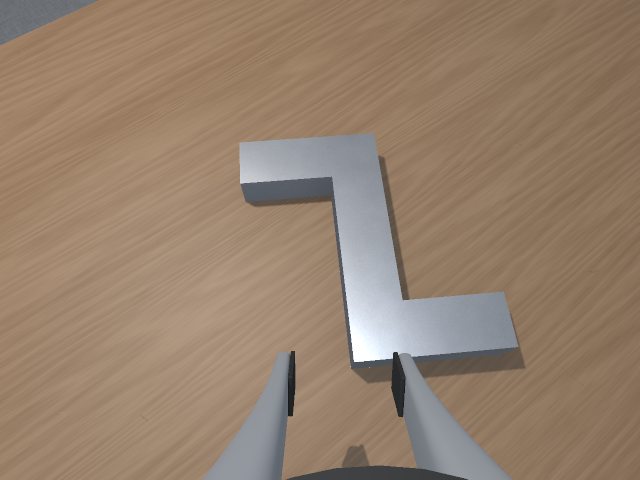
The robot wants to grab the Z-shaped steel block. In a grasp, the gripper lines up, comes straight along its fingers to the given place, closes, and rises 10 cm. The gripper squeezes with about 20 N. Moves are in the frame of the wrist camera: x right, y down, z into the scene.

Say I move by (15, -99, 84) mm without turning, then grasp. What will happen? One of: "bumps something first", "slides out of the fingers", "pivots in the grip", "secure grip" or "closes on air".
closes on air
